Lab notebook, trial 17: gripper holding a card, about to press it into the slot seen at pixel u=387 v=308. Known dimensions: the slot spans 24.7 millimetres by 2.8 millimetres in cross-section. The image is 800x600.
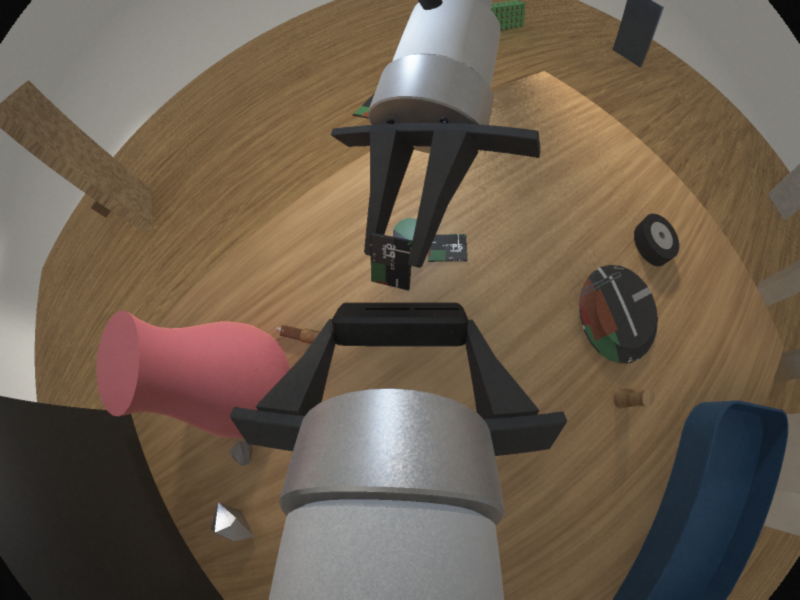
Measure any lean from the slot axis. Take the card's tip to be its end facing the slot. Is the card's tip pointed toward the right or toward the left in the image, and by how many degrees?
Toward the left, 2°

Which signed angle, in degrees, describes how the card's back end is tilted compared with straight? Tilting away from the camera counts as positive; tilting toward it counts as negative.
-17°

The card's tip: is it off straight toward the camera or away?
Away, by 17°.

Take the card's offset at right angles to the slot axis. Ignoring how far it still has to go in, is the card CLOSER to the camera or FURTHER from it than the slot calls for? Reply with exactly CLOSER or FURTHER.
FURTHER

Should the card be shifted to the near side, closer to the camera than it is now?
Yes

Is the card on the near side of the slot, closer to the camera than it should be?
No

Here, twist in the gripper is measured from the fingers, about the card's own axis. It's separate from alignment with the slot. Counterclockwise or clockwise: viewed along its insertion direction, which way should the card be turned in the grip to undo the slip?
It should be turned clockwise in the grip.

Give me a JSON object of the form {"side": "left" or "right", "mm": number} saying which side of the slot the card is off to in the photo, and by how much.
{"side": "right", "mm": 1.7}

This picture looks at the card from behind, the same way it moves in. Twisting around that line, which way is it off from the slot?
Clockwise.

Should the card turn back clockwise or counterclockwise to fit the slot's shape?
counterclockwise
